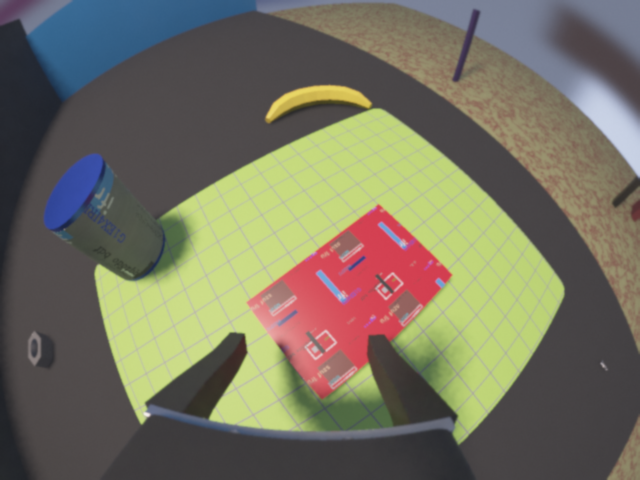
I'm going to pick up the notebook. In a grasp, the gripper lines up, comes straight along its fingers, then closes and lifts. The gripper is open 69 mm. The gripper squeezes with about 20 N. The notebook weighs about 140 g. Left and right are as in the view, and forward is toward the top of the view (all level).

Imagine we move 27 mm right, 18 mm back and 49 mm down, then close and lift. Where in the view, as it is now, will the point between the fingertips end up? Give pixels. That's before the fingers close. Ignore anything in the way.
[347, 374]

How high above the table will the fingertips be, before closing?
9 mm

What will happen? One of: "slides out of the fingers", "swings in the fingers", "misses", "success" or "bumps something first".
bumps something first

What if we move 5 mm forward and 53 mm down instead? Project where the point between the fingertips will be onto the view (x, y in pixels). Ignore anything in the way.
[310, 344]

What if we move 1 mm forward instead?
[306, 344]

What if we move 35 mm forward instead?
[306, 288]

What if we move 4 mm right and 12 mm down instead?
[314, 347]
